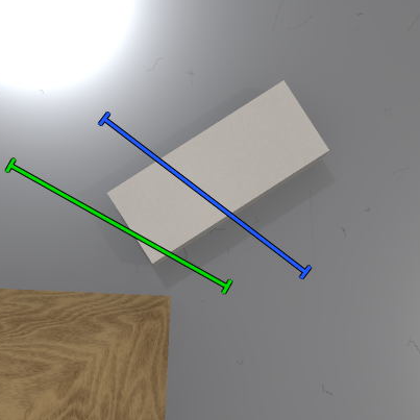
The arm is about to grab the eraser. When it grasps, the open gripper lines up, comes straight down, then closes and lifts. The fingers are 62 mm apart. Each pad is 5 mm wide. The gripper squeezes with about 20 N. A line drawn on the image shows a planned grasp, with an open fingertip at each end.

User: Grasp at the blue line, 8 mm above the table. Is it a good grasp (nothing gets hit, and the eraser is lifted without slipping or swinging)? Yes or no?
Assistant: Yes
